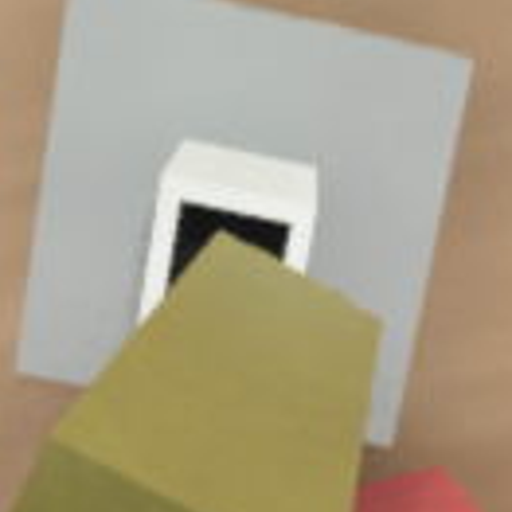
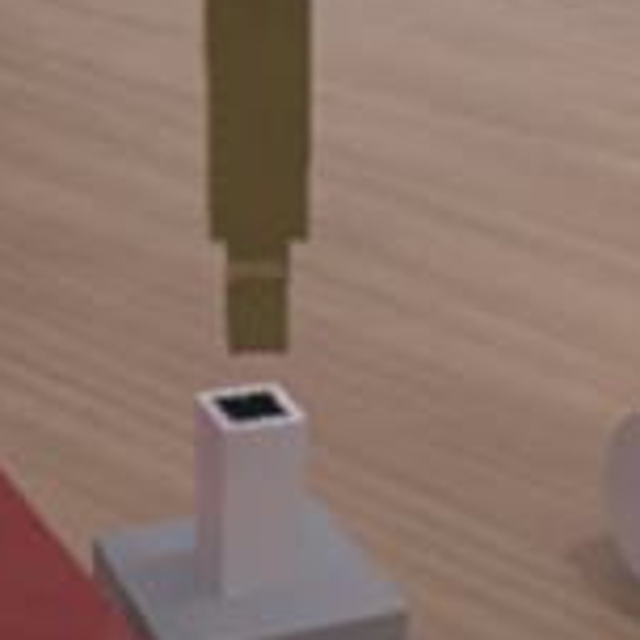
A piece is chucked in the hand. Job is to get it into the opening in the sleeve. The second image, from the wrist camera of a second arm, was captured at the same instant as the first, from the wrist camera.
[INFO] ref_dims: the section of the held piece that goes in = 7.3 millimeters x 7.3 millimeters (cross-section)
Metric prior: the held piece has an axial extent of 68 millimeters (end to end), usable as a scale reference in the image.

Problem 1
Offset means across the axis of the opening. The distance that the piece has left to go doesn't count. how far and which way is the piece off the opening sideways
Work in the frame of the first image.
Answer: 3.7 mm right
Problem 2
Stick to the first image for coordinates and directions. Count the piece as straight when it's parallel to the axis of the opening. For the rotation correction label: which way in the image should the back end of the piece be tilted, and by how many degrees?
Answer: Right, 3°
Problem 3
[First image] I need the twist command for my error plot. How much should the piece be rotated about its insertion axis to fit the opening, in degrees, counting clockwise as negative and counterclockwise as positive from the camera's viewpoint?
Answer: 17°
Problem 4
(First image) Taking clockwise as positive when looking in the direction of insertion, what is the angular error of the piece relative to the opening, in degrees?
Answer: 17°
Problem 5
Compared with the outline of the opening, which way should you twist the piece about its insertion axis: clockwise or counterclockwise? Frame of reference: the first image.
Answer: Twist it counterclockwise.
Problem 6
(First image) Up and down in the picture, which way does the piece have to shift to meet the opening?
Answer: Up
